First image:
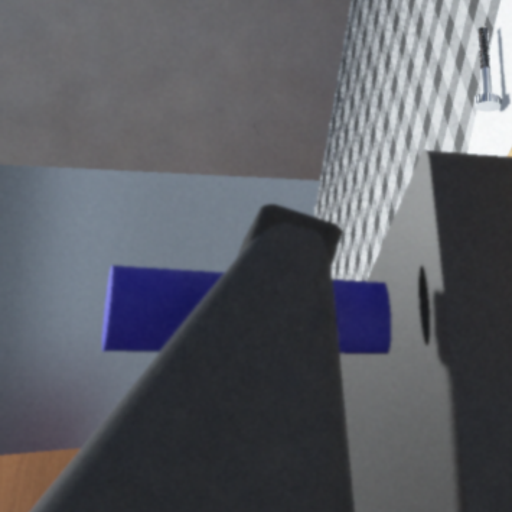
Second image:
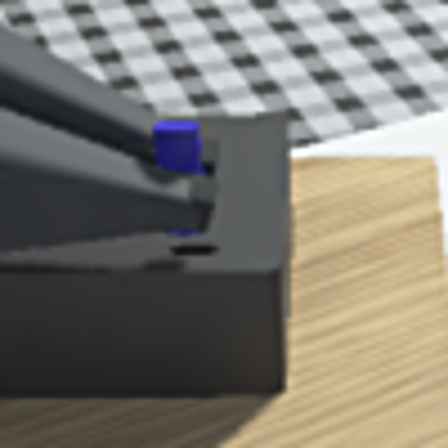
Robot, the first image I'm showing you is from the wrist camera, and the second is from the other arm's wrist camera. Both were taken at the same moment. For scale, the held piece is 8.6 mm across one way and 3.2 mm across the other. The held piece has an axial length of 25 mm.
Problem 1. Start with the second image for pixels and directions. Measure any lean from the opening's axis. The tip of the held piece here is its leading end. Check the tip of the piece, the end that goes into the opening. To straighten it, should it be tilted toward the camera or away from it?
Toward the camera

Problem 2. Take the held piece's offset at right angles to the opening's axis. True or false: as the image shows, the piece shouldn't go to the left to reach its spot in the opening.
True

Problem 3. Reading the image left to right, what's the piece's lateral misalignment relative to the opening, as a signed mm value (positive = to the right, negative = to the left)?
-1 mm
